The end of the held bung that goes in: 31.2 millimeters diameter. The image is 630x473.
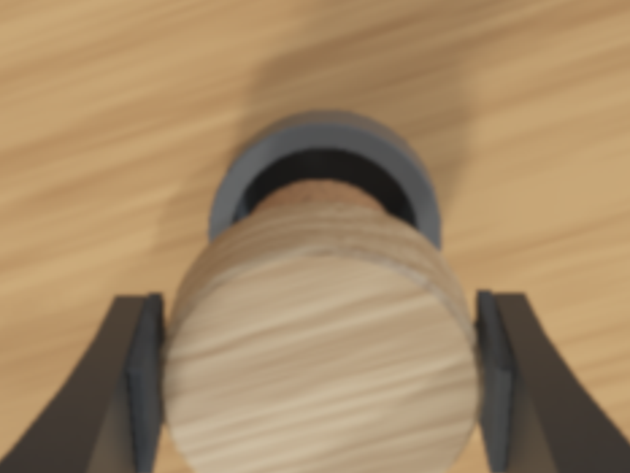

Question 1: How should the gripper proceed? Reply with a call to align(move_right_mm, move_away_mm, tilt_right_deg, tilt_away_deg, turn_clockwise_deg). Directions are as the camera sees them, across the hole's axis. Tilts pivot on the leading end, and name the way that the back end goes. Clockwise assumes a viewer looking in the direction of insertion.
align(0.6, -1.5, -4, -8, 0)
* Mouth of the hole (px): (324, 238)
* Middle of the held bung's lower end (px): (319, 253)
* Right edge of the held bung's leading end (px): (396, 260)
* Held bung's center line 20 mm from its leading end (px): (319, 311)
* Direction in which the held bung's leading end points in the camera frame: [0.01, -0.42, 0.91]
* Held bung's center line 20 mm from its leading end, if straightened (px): (313, 294)
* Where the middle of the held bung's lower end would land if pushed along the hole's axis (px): (319, 246)
